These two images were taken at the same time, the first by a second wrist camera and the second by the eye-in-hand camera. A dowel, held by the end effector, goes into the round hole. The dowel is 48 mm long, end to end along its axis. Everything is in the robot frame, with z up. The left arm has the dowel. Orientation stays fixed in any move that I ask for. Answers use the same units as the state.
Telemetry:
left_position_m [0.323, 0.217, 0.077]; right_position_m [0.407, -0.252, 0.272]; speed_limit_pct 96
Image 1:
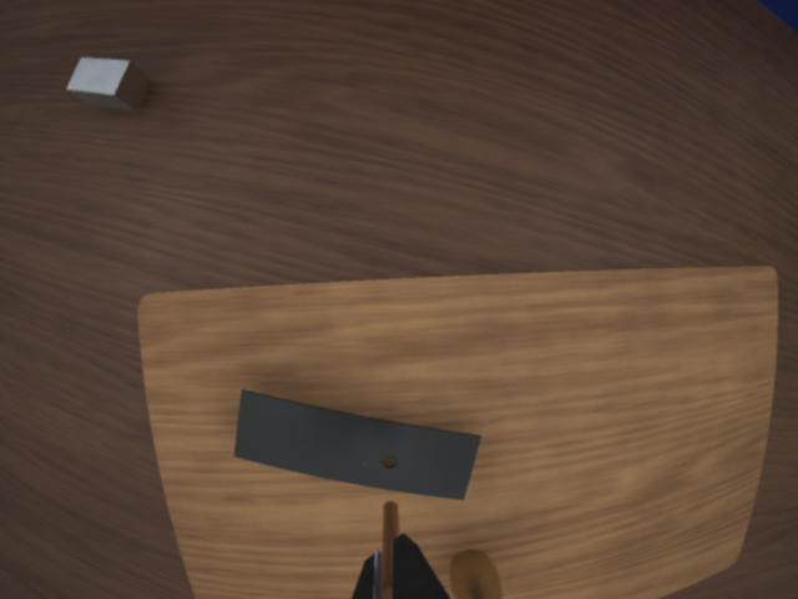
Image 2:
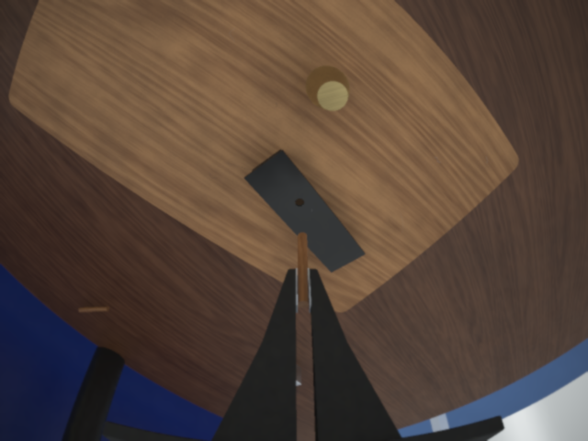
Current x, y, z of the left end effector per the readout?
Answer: [0.323, 0.217, 0.077]
